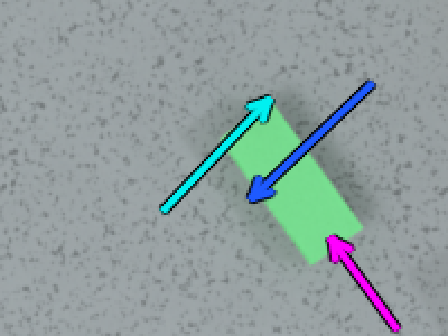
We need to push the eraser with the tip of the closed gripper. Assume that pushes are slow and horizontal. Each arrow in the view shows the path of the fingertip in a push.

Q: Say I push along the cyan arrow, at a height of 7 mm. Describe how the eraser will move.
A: It slides, and turns clockwise by about 50° (seen from above).
